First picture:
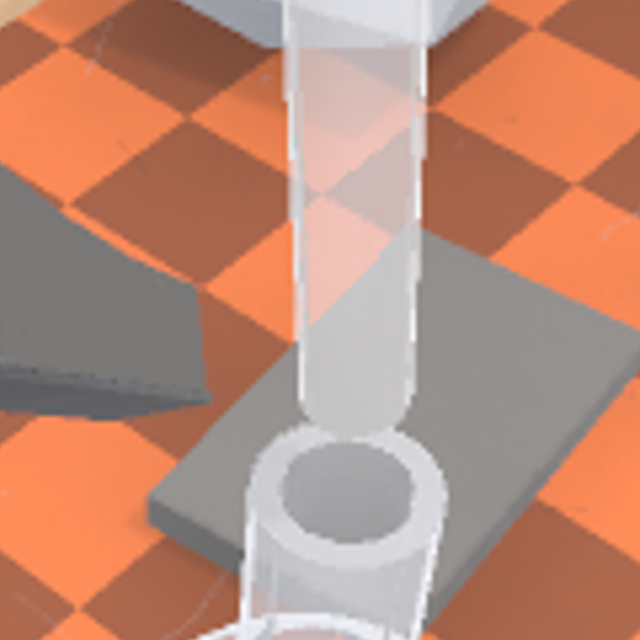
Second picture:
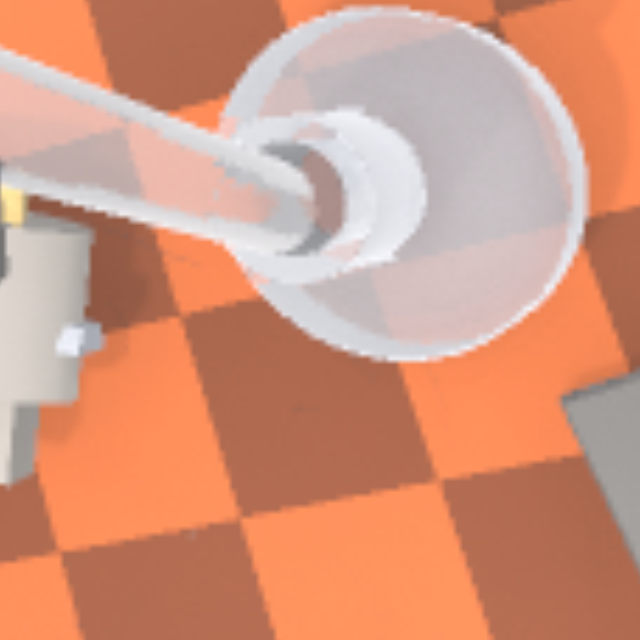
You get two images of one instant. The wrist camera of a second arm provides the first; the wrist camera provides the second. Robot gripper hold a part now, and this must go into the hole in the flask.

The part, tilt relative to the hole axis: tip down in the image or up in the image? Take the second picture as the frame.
Down

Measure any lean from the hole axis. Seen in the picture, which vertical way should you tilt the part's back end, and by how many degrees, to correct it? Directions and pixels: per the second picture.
Down, 8°

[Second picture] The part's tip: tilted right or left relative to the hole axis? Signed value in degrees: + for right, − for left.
2

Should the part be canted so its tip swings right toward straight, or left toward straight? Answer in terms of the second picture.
Left

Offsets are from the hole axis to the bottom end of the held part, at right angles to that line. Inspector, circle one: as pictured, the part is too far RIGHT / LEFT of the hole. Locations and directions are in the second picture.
Right

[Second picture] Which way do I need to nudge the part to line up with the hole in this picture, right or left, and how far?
Left, 0.9 mm
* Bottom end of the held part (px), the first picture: (355, 392)
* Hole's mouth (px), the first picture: (347, 491)
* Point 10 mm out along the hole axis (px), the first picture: (358, 416)
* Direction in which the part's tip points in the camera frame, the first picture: [0.13, 0.47, 0.87]
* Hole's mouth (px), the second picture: (289, 198)
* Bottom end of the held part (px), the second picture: (269, 206)
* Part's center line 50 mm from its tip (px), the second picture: (86, 145)
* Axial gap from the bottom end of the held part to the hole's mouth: 12.1 mm
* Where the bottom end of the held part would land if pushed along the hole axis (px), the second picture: (297, 200)
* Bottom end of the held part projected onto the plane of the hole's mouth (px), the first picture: (343, 484)
